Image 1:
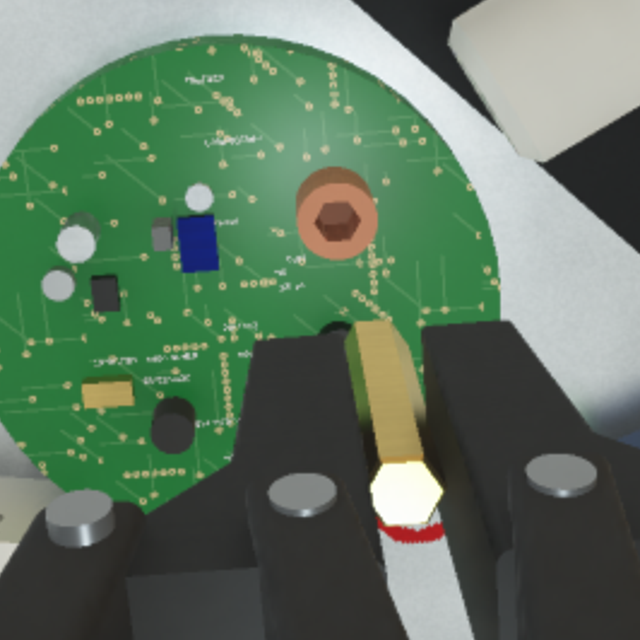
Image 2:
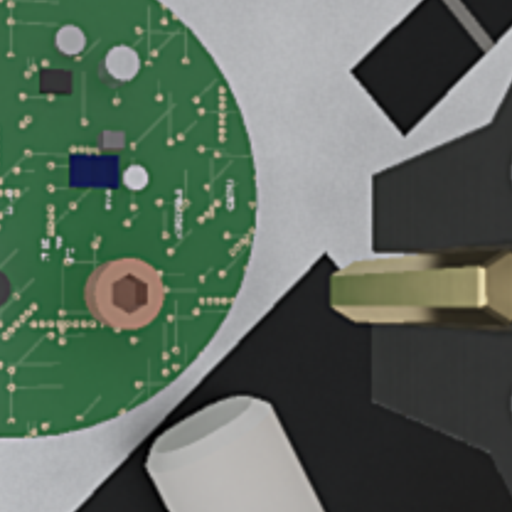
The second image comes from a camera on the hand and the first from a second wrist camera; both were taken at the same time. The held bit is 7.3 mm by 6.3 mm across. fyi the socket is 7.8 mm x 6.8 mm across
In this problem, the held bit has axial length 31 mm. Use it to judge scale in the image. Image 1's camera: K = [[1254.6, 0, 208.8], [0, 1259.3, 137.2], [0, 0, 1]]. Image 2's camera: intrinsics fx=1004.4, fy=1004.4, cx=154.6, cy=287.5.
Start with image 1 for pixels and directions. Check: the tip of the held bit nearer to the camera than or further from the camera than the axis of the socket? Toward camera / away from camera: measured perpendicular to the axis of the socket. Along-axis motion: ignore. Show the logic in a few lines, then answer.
Image 1: tip at [373, 347], socket at [337, 221]
Image 2: tip at [353, 291], socket at [129, 293]
Let g be the gap along the axis, d the offset away from image 1's camera, and s the offset to the right in image 1
s ≈ 1.1 mm
In image 1 it looks 13.8 mm out along the axis: 0.32 g + 0.95 d - 0.01 s = 13.8
In image 2 it looks 27.2 mm out along the axis: 0.24 g - 0.96 d + 0.12 s = 27.2
Solving: g = 72.8 mm, d = -10.0 mm
=> nearer

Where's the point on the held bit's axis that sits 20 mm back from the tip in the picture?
[391, 433]

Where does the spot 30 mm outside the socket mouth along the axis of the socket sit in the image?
[351, 288]

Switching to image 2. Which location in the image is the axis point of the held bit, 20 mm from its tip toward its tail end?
[445, 288]

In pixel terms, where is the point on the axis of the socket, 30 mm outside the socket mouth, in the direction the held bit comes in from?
[175, 293]

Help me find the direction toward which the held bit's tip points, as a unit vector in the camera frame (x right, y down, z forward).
[-0.28, 0.02, 0.96]

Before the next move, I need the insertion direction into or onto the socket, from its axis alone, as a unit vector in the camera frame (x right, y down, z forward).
[-0.27, 0.01, 0.96]

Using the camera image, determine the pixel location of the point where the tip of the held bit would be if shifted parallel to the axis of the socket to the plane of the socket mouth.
[180, 292]

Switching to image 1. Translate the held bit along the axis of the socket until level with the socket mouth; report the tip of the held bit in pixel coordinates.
[332, 163]
